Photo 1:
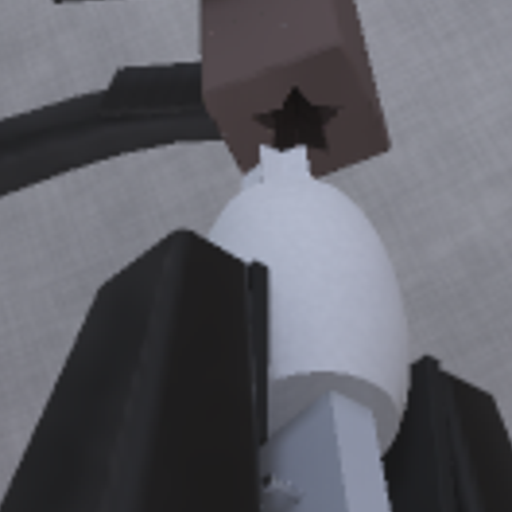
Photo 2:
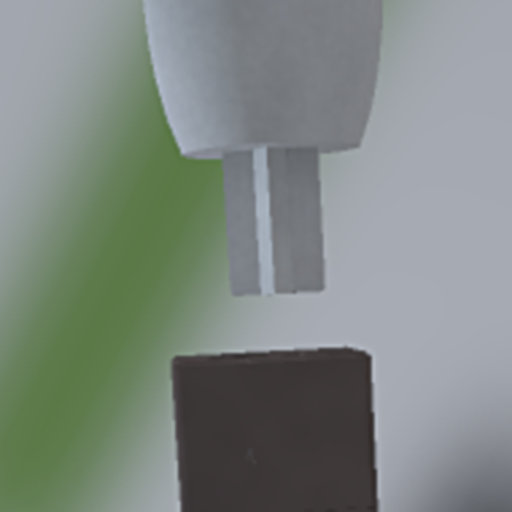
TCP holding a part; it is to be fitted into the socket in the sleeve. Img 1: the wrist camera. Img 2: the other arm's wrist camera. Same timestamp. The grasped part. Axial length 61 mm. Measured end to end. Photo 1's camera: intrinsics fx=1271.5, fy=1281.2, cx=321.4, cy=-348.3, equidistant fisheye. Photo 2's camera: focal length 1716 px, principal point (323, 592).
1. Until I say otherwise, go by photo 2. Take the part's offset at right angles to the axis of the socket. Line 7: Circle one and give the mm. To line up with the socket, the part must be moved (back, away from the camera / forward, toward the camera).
Back, away from the camera, 3 mm
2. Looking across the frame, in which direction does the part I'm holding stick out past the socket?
To the right.
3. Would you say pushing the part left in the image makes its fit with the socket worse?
No
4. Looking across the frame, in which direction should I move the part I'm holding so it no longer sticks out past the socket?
To the left.
